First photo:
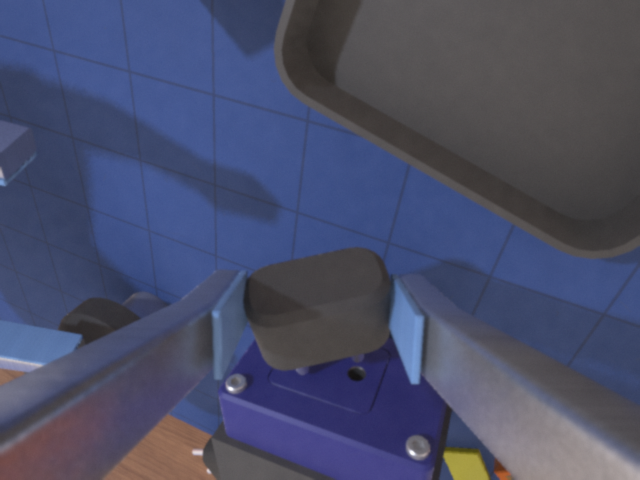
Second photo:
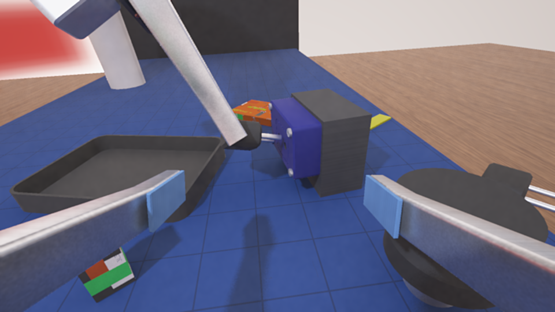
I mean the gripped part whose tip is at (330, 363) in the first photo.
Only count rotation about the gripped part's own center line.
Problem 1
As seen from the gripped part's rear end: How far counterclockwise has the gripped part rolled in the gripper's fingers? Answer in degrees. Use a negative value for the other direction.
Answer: 12
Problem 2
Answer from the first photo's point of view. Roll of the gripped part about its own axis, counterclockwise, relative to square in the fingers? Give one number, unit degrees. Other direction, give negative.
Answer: 12
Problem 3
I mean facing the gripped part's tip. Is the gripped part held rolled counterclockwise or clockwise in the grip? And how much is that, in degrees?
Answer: 12 degrees clockwise
